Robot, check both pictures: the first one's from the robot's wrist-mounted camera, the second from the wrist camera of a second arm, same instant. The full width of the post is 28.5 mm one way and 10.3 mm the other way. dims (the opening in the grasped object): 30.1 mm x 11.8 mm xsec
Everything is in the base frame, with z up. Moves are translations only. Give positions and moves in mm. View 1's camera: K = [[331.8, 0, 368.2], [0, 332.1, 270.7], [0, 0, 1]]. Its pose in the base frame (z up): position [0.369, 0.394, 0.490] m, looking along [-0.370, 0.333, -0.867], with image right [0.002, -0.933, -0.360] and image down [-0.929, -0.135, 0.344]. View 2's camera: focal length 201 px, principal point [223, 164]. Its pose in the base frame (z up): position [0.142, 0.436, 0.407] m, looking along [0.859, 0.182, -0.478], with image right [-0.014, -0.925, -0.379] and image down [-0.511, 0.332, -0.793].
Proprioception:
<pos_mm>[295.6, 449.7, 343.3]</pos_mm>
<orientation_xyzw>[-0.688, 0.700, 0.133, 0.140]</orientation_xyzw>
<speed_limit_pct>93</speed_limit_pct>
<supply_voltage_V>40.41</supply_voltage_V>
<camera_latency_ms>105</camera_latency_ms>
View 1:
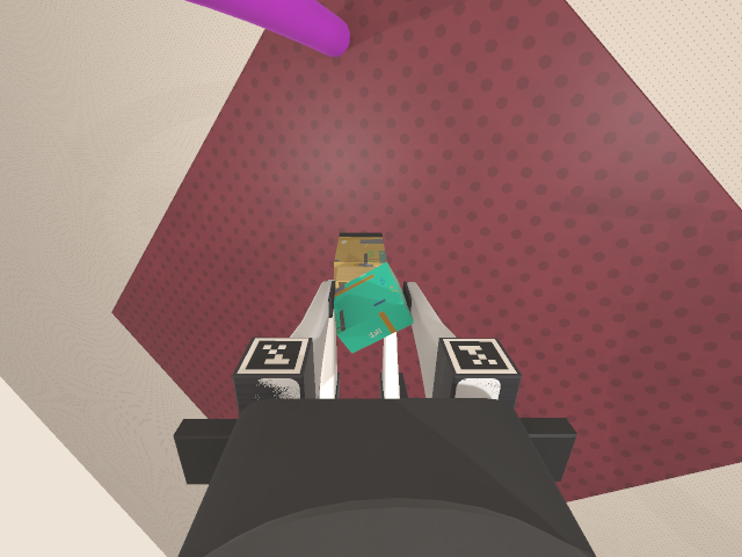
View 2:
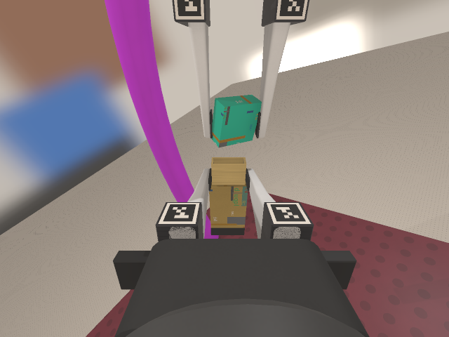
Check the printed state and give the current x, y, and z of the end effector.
[295.6, 449.7, 343.3]
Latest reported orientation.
[-0.688, 0.700, 0.133, 0.140]
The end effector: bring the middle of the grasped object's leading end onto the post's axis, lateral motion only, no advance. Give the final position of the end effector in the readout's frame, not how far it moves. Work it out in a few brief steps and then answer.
Now at [295.6, 449.7, 343.3]
Move by [-9.7, 2.7, 0.7]
x: 295.6 - 9.7 = 285.9
y: 449.7 + 2.7 = 452.4
z: 343.3 + 0.7 = 344.0
Answer: [285.9, 452.4, 344.0]
